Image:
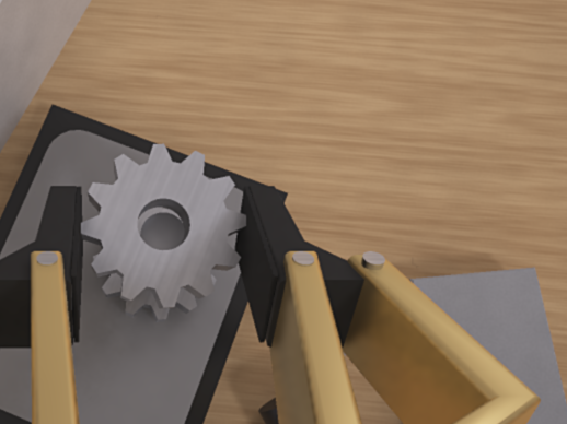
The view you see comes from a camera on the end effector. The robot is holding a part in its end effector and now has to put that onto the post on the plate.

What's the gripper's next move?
Tilt the part's tail end 4° toward the top of the picture, pivoting on its bottom. Move the part 1 mm right. Then guide it straight on.
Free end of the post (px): [163, 234]
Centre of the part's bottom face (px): [159, 231]
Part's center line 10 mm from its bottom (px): [162, 225]
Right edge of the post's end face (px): [186, 234]
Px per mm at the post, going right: 3.6
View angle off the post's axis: 12°

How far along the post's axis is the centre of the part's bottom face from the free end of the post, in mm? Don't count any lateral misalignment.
Can't tell exactly when looking along the axis: probably 0 to 8 mm. A side view would settle it.
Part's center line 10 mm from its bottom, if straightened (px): [161, 223]
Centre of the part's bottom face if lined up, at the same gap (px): [164, 231]
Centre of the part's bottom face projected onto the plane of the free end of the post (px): [158, 234]
